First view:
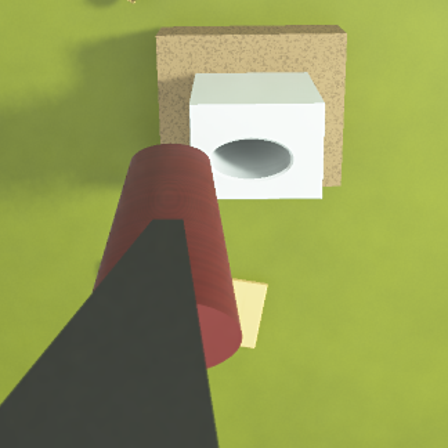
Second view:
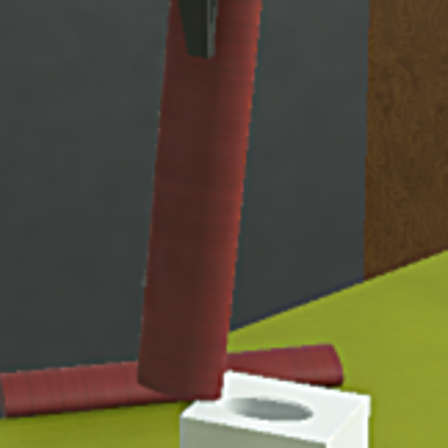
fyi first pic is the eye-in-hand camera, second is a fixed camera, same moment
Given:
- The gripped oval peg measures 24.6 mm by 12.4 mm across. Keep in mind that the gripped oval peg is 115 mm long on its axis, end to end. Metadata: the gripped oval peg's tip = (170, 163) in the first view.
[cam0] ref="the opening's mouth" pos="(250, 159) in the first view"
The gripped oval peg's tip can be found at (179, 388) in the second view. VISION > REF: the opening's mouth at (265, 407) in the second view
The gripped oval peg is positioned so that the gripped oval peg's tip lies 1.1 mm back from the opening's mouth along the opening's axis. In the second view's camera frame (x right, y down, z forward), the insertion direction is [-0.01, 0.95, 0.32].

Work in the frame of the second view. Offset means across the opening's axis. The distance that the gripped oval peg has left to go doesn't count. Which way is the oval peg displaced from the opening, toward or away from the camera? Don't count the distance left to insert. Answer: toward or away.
away
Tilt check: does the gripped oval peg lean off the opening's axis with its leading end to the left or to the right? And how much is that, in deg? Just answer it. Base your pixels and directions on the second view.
5 deg left
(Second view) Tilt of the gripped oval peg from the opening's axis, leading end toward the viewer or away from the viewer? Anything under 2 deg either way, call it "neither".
Toward
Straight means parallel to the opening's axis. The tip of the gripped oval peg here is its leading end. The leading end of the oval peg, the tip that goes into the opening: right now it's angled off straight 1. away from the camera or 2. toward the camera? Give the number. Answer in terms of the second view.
2
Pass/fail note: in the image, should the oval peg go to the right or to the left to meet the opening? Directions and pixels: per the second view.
To the right
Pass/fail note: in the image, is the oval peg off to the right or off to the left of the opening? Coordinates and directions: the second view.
Off to the left
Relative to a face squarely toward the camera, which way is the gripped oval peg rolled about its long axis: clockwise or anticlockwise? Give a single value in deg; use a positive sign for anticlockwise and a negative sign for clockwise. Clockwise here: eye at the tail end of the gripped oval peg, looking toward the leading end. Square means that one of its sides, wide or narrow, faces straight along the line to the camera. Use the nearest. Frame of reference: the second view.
-24
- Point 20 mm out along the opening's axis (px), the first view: (252, 181)
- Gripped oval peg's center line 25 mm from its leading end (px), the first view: (169, 184)
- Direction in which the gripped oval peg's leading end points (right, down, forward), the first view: [-0.06, -0.23, 0.97]
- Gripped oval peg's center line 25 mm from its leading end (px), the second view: (187, 299)
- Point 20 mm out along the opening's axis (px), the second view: (265, 336)
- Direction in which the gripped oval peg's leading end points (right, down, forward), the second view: [-0.10, 0.96, 0.27]
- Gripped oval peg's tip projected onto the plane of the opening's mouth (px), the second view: (179, 392)
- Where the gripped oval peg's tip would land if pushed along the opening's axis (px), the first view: (170, 162)
